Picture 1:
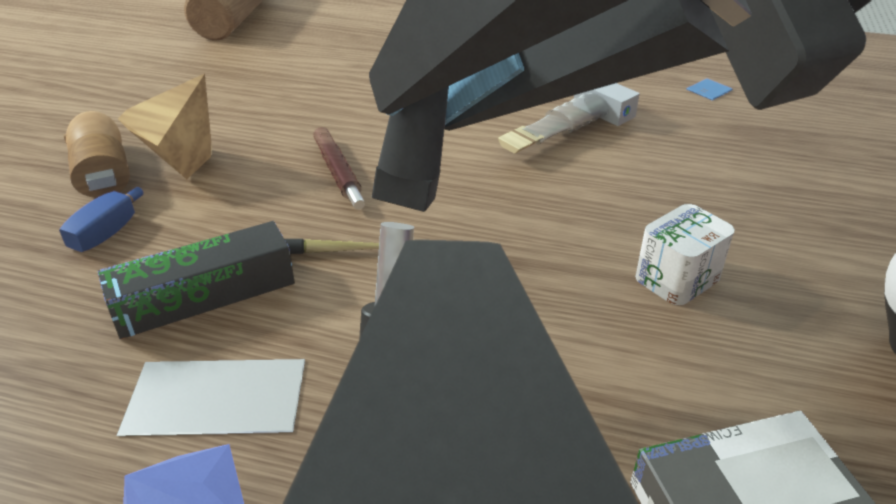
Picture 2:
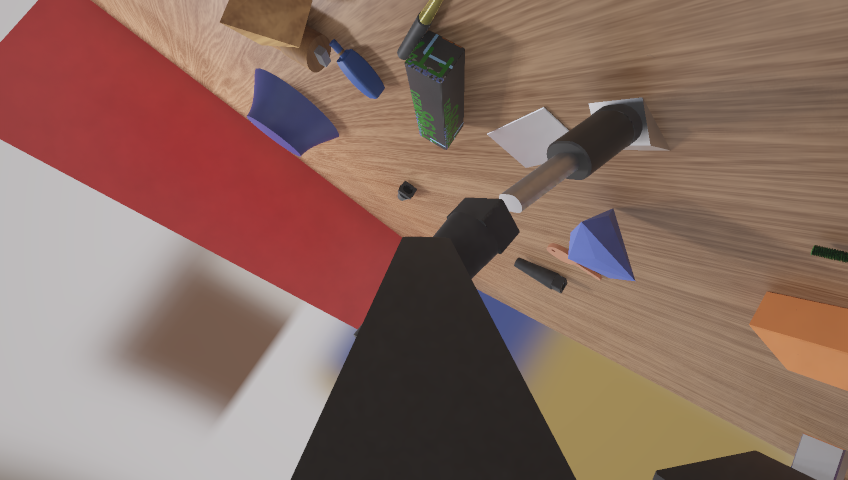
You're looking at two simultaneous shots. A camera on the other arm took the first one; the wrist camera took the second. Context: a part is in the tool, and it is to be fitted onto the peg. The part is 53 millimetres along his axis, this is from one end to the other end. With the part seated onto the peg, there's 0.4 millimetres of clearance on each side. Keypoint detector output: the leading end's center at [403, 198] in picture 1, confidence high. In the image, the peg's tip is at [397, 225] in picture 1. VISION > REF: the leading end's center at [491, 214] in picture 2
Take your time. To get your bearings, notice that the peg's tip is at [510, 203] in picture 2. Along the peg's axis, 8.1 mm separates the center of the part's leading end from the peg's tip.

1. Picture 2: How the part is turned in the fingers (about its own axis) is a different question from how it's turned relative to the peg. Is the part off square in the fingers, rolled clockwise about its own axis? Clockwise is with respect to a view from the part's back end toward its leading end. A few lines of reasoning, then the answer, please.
Across its leading end, its midline runs from [482, 197] to [500, 230]
Square in the fingers, that would run from [492, 200] to [491, 226]
So it's rolled about 33° counterclockwise
So: No
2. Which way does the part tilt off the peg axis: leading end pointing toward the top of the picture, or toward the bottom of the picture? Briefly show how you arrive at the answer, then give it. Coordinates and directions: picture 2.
Leading end at [491, 214]
10 mm back along its center line: [471, 236]
If it were straight, that would be at [467, 232]
The difference has a component of 5.9 px toward the bottom of the picture
At about 3.41 px/mm, that's 5.9 / 3.41 = 1.7 mm
Its back end leans asin(1.7 / 10) = 10° that way, so its leading end points toward the top of the picture
So: Up
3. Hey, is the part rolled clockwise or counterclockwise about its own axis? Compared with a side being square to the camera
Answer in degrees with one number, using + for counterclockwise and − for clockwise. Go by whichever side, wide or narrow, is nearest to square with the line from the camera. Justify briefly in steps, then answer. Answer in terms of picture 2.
Across its leading end, its midline runs from [482, 197] to [500, 230]
Square to the camera, that would run from [475, 199] to [508, 228]
So it's rolled about 34° clockwise
So: -34
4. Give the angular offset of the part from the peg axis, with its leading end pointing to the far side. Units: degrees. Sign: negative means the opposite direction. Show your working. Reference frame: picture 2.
If it were straight, the part would be seen about 62° from end-on
It's seen about 60° from end-on
Its back end leans 62 - 60 = 2° to the near side, so its leading end points to the far side
So: +2
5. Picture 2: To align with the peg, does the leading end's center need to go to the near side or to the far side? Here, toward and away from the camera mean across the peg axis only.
Far side
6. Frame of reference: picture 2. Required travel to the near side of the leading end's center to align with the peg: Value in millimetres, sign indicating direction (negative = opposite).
-1.4
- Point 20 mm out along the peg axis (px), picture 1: [402, 158]
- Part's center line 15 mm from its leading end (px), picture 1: [412, 150]
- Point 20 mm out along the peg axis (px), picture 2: [462, 238]
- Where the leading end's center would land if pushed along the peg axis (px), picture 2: [510, 200]
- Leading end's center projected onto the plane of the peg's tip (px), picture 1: [401, 225]
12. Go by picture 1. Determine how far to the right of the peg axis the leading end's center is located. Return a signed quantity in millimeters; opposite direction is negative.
+1.2
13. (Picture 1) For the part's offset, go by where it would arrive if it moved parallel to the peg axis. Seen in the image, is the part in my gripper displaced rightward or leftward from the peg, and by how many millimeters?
Rightward, 1.2 mm
